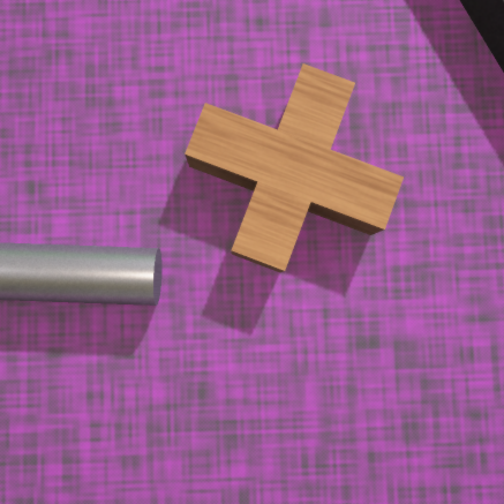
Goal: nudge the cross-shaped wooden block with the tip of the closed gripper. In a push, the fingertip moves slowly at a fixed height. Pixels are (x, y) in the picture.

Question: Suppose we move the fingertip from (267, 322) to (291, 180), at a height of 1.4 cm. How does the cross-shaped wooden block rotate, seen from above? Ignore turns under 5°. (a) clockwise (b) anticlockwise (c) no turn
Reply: c
